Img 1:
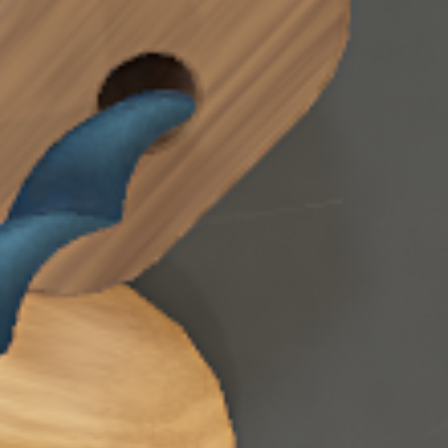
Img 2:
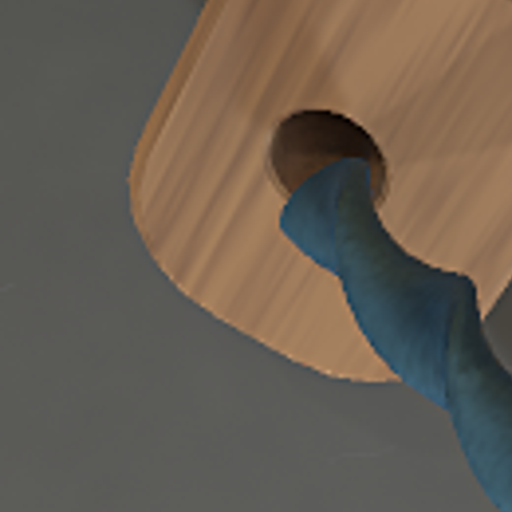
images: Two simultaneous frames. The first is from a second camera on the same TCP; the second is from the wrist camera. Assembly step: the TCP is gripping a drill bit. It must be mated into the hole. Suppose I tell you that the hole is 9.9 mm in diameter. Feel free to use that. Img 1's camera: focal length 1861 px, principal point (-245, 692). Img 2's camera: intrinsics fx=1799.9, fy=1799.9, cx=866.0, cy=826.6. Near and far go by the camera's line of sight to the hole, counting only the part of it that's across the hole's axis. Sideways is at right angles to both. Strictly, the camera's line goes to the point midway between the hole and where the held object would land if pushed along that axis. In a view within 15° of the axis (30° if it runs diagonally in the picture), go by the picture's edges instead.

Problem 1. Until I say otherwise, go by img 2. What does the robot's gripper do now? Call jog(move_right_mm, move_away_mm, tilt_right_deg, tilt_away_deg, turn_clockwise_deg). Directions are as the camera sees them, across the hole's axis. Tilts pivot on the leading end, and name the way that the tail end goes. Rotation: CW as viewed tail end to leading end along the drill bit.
jog(-0.7, -0.5, -25, 20, 0)
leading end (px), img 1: (151, 112)
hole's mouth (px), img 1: (147, 104)
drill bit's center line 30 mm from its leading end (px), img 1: (17, 258)
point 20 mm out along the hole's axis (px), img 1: (183, 198)
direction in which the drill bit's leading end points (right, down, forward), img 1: [0.52, -0.61, 0.60]
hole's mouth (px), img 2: (327, 166)
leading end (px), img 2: (324, 196)
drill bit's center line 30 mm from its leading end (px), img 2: (456, 354)
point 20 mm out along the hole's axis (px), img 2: (274, 295)
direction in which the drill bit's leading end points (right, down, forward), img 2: [-0.51, -0.61, 0.60]
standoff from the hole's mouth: 4 mm
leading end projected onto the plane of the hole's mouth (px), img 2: (332, 174)
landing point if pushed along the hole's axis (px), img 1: (145, 96)
